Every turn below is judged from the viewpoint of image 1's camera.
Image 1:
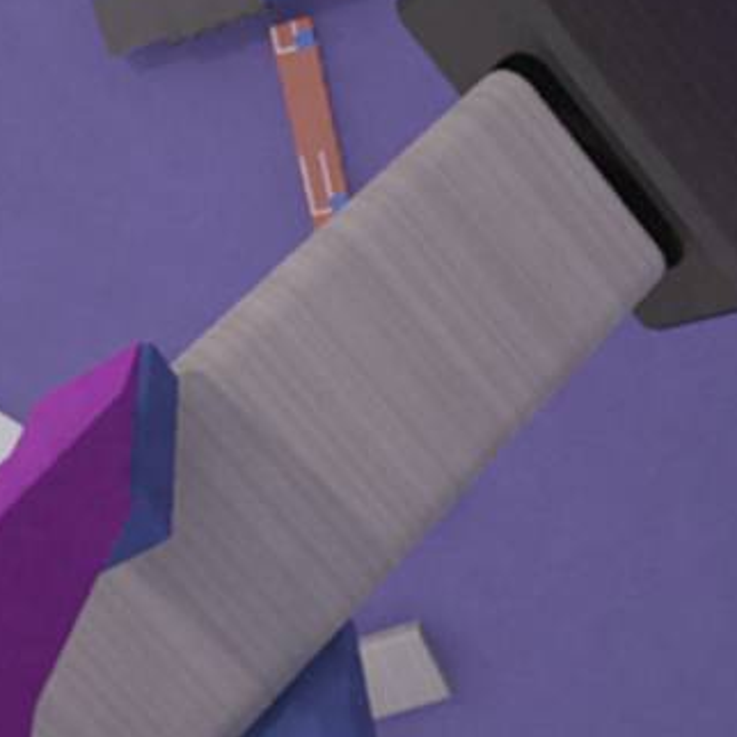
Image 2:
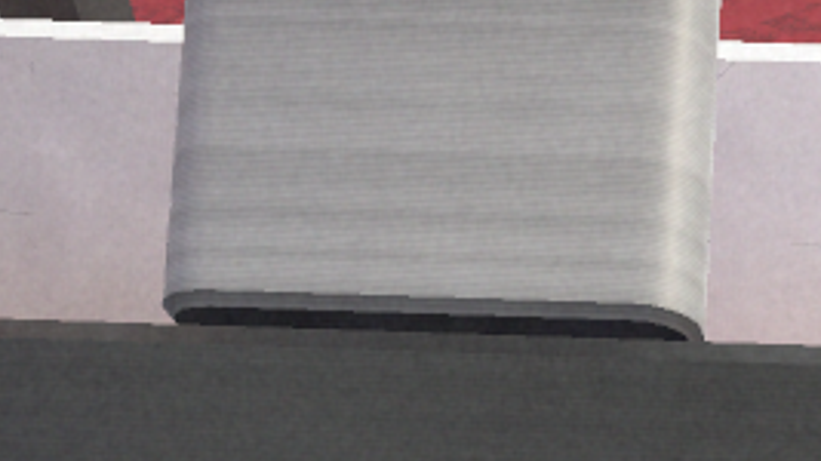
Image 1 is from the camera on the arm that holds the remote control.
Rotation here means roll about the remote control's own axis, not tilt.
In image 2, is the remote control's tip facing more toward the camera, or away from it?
toward

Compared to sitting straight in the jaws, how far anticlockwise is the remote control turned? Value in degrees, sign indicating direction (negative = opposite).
18
